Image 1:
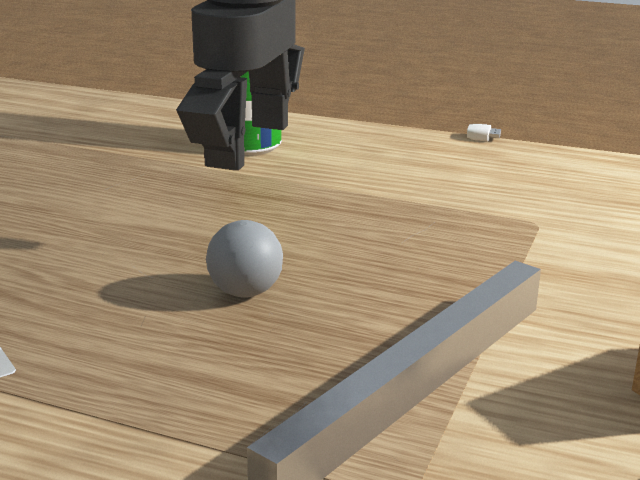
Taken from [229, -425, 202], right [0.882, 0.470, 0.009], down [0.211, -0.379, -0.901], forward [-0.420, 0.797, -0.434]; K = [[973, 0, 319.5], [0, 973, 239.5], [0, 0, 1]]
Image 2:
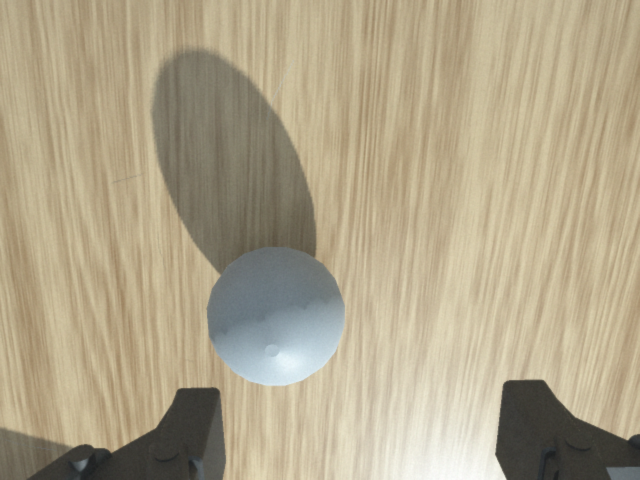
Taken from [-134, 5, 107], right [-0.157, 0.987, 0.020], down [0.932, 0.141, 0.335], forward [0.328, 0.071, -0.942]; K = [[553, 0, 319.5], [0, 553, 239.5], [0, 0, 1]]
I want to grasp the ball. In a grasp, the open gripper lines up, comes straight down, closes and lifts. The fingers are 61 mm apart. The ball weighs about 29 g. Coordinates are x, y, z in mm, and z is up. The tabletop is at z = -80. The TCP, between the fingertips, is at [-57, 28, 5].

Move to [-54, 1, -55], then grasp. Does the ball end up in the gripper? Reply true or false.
true

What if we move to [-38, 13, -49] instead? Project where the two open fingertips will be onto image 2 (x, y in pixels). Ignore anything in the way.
[193, 361] and [382, 357]

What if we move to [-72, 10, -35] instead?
[186, 282] and [404, 277]

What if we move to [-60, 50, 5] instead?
[324, 425] and [596, 418]

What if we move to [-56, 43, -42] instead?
[294, 333] and [494, 328]

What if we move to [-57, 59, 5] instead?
[362, 442] and [630, 435]

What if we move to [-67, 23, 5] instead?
[203, 387] and [486, 380]

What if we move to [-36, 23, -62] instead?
[230, 348] and [405, 344]
